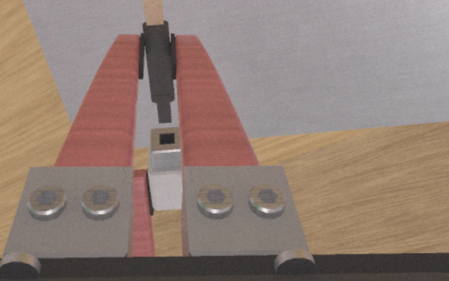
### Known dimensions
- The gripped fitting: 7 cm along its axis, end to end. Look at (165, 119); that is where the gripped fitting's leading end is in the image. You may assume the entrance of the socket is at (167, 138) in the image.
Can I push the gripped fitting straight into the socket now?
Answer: Yes. It's lined up and straight, so slide it straight in.
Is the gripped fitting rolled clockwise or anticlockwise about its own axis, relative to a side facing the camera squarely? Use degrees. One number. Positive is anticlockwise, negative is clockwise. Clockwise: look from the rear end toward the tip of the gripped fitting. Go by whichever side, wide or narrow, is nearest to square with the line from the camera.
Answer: -3
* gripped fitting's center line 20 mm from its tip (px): (159, 63)
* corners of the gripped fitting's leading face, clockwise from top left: (158, 115), (171, 114), (171, 122), (158, 123)
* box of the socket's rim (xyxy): [160, 133, 174, 144]
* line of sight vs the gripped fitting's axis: 48 degrees
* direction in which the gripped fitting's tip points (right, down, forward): [0.07, 0.86, 0.51]
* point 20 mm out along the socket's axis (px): (161, 86)
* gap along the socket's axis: 7.7 mm
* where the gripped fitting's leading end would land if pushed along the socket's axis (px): (167, 138)
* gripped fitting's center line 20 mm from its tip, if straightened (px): (159, 63)
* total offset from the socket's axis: 0.1 mm
